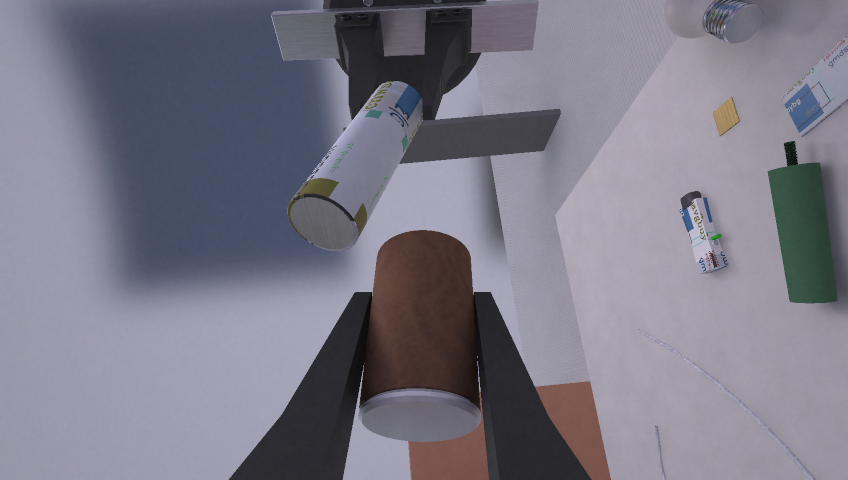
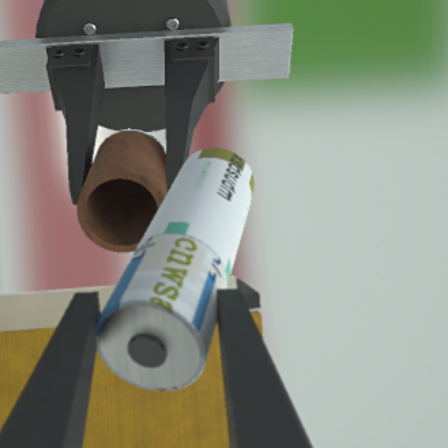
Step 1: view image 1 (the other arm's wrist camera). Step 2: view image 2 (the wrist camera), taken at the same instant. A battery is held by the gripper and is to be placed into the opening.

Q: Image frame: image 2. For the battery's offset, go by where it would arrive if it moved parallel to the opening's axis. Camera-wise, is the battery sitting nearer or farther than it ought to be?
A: nearer
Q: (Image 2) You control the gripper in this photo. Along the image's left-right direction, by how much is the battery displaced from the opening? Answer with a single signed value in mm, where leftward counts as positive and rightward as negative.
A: -27.0 mm
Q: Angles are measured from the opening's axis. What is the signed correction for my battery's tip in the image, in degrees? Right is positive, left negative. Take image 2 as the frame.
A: -13°
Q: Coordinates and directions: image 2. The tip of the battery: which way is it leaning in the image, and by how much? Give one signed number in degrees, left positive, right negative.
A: -13°
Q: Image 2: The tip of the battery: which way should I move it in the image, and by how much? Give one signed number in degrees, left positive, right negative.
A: 13°
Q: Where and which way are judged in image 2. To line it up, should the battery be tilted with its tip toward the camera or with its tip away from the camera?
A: Tilt it 6° with its tip away from the camera.
